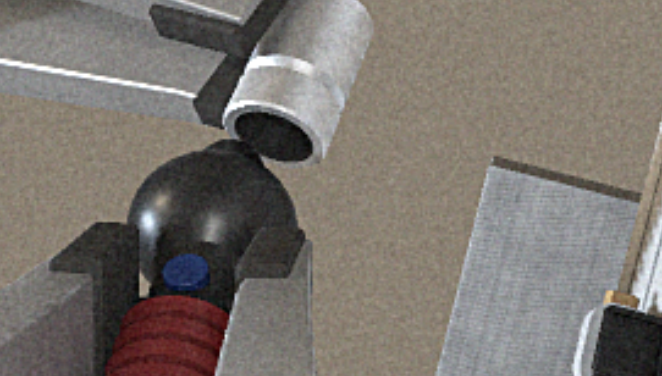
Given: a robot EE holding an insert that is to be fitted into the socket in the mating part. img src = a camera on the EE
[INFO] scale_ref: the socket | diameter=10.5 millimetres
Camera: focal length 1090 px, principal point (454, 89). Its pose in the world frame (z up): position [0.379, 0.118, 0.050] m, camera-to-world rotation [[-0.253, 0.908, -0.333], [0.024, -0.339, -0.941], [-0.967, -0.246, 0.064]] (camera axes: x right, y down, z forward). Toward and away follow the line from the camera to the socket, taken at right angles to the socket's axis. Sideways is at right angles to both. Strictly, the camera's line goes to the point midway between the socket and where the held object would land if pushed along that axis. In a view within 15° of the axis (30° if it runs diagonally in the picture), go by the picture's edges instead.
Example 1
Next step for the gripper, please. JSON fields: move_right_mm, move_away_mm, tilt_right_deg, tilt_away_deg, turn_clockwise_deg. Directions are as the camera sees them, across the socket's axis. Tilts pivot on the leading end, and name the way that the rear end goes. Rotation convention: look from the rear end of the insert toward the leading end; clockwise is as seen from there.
{"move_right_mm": 3.7, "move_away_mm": -7.3, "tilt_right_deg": -6, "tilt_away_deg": 21, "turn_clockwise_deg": 0}
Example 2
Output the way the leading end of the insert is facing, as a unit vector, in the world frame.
[-0.79, -0.58, 0.18]
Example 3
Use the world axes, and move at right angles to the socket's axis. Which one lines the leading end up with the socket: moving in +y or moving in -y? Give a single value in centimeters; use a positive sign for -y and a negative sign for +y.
-0.58
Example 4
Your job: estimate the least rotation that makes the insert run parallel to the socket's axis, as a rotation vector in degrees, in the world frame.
[3, -11, -19]
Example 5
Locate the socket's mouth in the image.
(273, 137)
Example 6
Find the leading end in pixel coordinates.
(232, 161)
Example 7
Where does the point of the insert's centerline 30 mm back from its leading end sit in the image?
(186, 324)
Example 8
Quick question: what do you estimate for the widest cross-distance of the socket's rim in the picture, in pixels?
79 px
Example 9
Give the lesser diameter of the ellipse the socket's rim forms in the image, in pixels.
41 px
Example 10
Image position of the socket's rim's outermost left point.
(236, 122)
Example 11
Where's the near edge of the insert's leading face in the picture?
(240, 140)
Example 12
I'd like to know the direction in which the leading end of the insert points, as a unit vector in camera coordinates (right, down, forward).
[0.01, -0.57, 0.82]
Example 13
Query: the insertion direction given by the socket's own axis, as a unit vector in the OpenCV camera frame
[0.24, -0.76, 0.60]
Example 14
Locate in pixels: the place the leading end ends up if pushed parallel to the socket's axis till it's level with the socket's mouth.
(237, 152)
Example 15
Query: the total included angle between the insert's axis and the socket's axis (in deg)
22 deg
